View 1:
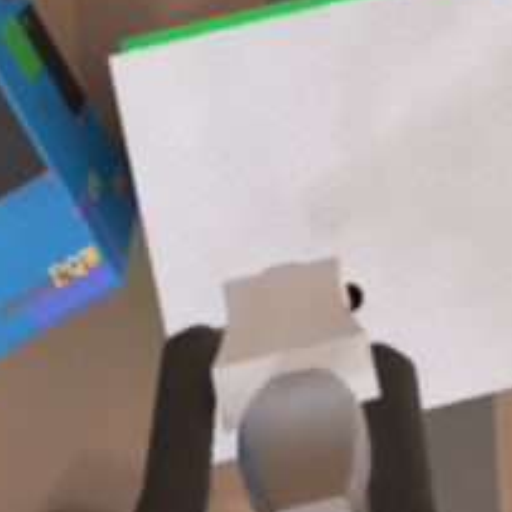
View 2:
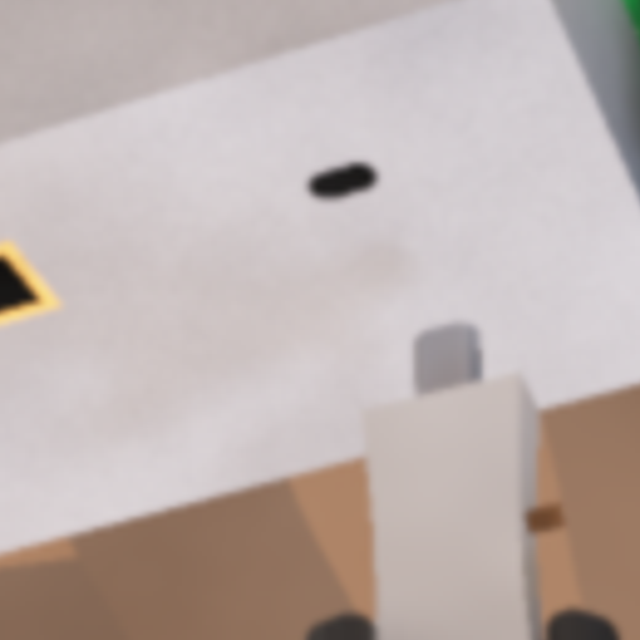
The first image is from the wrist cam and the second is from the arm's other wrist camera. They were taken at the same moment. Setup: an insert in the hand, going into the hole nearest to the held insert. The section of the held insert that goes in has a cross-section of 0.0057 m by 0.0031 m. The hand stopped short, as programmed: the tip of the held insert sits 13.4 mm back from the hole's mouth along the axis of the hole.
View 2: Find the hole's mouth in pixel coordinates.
(342, 181)

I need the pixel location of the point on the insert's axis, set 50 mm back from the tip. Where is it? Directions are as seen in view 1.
(300, 423)

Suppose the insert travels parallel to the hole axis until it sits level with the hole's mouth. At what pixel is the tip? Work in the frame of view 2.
(438, 215)

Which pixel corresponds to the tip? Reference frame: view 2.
(446, 337)

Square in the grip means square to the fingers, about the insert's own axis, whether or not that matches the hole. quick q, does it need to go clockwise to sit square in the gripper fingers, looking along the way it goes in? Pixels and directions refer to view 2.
yes

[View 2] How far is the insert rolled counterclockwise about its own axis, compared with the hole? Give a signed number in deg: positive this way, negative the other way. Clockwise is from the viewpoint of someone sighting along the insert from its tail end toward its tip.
-1

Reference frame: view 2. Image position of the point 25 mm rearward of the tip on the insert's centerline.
(457, 589)

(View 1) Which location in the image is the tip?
(283, 277)

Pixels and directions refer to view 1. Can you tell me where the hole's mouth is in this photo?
(340, 300)

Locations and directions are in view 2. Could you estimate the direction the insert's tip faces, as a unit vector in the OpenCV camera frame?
[-0.03, -0.83, 0.56]

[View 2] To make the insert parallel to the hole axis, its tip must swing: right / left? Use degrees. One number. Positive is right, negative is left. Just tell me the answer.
-1

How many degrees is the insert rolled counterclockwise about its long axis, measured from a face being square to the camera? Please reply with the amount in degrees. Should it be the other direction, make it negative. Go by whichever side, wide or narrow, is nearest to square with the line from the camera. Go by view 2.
17

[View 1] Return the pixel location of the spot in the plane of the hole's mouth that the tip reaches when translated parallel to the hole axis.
(282, 254)

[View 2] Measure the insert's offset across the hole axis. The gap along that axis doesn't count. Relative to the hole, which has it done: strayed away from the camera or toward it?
away
